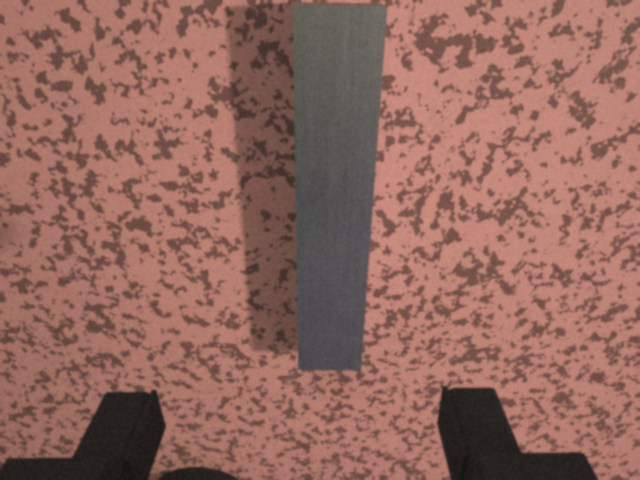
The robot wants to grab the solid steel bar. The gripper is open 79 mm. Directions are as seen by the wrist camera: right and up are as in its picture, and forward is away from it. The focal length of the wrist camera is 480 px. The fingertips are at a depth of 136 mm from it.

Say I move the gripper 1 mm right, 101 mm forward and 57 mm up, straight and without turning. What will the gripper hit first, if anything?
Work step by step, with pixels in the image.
Path of the gripper's tip: (299, 406) to (309, 219)
Height above the table: 159 mm to 42 mm
Nothing is in the way.
Answer: Nothing

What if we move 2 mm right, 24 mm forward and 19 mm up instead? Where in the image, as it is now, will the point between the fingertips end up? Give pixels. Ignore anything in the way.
(309, 323)

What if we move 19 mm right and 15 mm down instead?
(368, 458)

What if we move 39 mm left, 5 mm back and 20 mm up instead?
(156, 339)
